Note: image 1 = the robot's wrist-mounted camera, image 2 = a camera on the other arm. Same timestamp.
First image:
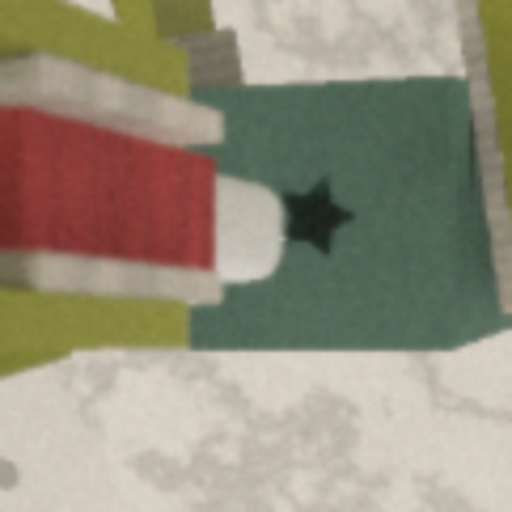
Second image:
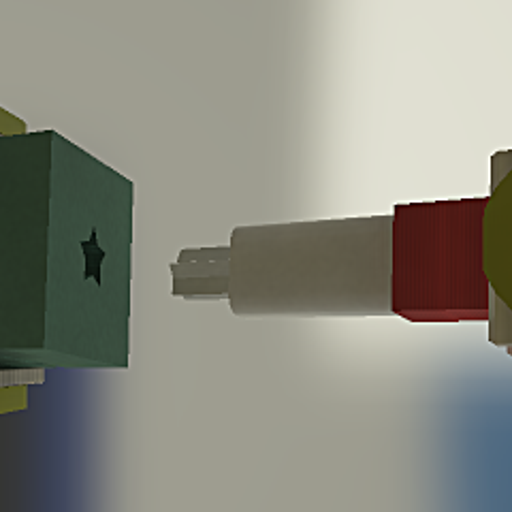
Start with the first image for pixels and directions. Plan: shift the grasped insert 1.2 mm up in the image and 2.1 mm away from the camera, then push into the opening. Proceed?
No. That move goes the wrong way. Tilt the grasped insert's back end 5 deg down in the image, pivoting on its leading end. Move the grasped insert 1.2 mm up in the image and 2.1 mm towards the camera. Then push it straight in.

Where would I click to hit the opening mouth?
[314, 217]

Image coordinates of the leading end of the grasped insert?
[253, 238]

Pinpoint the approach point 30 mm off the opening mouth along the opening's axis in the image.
[174, 226]

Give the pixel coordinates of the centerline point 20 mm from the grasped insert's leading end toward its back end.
[147, 219]

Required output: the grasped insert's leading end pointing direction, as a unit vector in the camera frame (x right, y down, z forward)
[0.42, 0.01, 0.91]

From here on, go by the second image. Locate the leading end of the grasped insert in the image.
[179, 276]

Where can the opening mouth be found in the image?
[92, 257]

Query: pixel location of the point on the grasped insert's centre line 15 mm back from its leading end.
[343, 268]

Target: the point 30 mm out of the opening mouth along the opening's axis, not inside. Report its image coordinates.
[431, 236]

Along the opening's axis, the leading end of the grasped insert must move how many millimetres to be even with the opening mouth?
8.3 mm

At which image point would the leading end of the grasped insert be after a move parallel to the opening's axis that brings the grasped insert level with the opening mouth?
[97, 280]

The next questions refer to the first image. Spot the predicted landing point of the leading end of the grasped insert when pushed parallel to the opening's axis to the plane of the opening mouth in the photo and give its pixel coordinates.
[287, 235]

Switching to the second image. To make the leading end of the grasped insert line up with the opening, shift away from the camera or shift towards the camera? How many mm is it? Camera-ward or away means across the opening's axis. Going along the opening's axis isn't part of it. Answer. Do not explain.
0.9 mm towards

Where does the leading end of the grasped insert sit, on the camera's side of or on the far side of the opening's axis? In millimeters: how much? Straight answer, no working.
0.9 mm to the far side

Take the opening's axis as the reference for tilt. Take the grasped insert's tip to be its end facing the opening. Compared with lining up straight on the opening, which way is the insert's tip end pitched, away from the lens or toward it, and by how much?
Away from the lens, 5°
